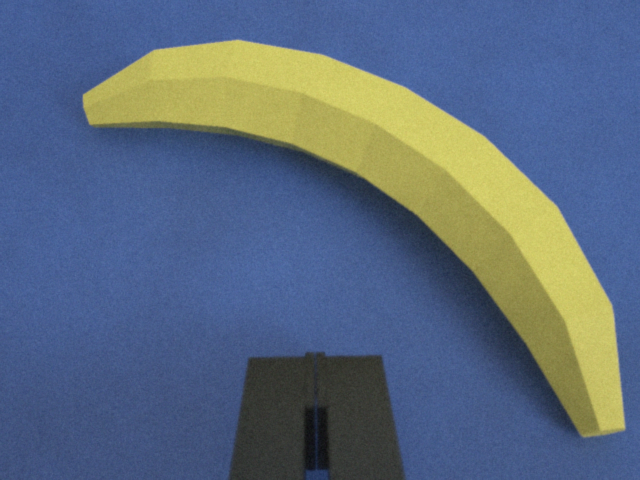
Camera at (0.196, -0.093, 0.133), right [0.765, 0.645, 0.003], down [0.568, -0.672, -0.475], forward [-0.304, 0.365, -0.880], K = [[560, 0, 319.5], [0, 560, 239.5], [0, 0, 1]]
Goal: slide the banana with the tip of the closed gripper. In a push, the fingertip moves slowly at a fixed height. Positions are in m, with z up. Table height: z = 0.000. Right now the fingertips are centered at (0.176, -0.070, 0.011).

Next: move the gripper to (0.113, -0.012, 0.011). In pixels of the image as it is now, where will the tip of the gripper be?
(277, 89)

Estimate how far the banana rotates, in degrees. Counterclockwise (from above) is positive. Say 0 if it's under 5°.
-15
